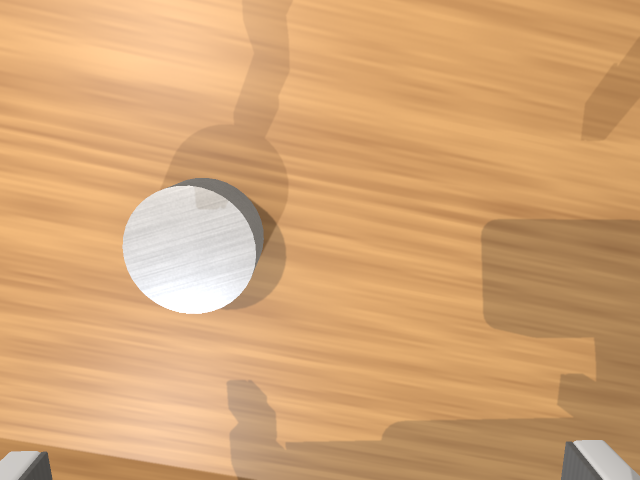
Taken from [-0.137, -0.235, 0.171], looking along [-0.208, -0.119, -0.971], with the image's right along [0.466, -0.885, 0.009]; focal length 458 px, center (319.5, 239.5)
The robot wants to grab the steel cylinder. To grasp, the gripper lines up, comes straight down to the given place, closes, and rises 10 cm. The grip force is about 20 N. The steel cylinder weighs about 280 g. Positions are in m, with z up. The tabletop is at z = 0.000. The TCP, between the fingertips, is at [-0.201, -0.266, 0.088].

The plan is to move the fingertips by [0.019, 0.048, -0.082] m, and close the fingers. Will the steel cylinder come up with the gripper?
Yes.
